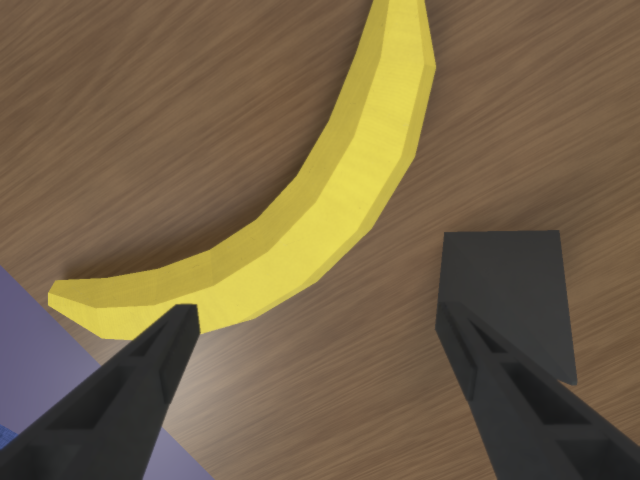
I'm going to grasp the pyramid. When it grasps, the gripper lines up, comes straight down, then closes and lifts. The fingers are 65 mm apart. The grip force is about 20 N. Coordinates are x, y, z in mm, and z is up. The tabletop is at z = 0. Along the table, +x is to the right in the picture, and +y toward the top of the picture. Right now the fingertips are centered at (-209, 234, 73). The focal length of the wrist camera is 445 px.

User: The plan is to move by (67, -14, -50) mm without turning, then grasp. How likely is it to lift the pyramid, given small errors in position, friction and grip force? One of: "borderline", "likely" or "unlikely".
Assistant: likely

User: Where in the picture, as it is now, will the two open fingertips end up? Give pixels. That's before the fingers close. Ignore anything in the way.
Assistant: (405, 278) and (571, 277)

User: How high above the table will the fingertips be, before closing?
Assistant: 23 mm
